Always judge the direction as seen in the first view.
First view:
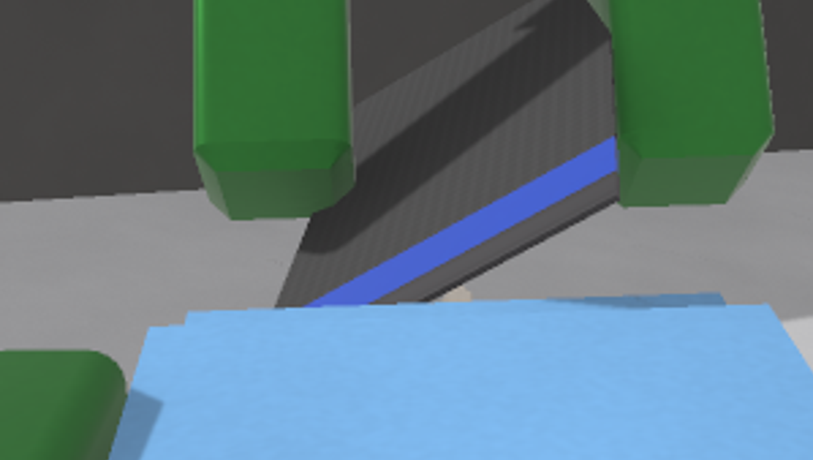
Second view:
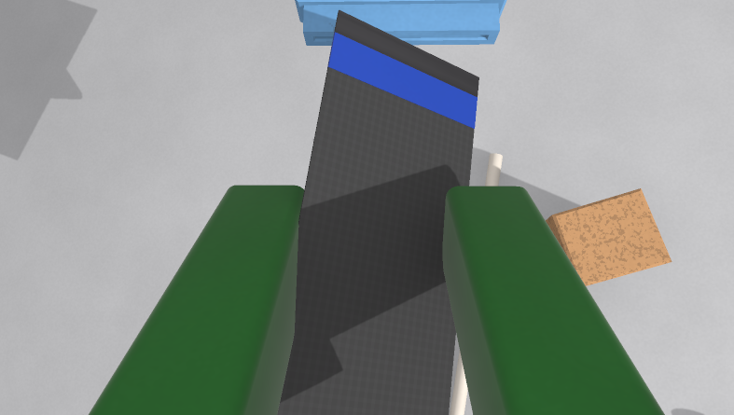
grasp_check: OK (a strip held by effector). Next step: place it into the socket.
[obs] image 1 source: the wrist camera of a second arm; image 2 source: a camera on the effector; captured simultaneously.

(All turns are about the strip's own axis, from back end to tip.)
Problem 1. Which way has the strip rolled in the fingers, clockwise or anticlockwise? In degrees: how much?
31 deg anticlockwise
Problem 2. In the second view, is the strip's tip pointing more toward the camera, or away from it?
away
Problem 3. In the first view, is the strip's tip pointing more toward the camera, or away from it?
toward
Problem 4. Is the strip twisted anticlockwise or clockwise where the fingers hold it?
anticlockwise
